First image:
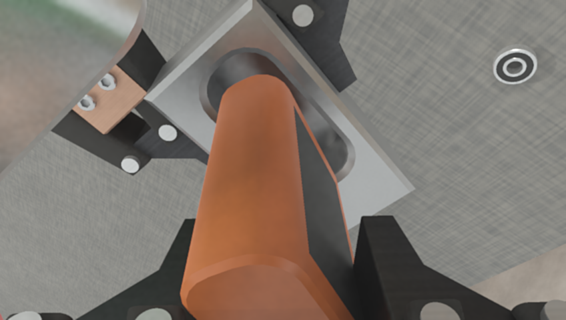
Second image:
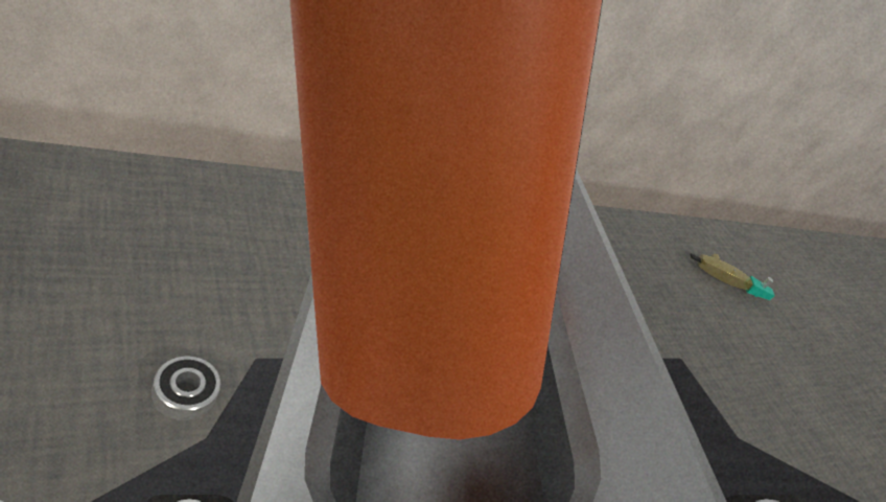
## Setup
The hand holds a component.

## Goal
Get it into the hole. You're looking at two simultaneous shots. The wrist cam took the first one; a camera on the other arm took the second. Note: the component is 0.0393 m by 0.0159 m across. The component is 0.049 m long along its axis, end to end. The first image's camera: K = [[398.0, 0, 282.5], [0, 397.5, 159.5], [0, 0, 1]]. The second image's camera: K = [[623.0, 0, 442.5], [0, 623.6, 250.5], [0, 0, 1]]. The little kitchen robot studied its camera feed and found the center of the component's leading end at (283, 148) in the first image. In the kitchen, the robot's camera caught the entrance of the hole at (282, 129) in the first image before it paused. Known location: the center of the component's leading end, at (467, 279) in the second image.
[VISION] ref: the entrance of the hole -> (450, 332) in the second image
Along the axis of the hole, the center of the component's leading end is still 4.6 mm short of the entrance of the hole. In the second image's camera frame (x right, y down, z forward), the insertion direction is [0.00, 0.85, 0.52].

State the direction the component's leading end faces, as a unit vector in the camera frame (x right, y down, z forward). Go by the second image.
[-0.04, 0.86, 0.51]
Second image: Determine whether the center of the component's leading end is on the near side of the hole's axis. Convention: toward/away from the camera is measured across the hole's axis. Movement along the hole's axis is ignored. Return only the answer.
no
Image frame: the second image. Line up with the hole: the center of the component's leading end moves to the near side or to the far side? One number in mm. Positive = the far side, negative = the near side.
-1.9
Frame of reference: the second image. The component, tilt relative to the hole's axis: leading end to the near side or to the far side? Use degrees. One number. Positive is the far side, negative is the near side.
-1
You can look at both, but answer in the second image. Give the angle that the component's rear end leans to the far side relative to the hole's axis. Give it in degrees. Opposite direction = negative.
1
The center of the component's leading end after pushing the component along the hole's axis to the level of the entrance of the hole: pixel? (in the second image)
(466, 319)
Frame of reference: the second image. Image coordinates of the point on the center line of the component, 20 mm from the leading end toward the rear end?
(483, 51)
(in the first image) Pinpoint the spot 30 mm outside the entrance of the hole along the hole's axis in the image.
(289, 211)
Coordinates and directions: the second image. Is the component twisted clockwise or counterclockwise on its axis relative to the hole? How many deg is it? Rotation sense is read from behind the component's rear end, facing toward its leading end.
clockwise, 14°
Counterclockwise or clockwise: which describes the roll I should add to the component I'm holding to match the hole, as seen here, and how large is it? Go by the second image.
Counterclockwise, 14°.
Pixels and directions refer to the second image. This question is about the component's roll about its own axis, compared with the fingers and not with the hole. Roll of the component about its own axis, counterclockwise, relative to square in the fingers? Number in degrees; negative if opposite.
26
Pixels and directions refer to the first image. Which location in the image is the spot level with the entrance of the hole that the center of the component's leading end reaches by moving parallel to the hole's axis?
(282, 138)
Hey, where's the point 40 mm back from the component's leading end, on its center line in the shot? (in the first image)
(290, 293)
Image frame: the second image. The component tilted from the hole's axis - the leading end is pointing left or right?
left
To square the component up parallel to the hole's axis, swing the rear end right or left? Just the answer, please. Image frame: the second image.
left
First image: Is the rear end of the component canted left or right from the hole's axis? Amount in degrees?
left, 1°
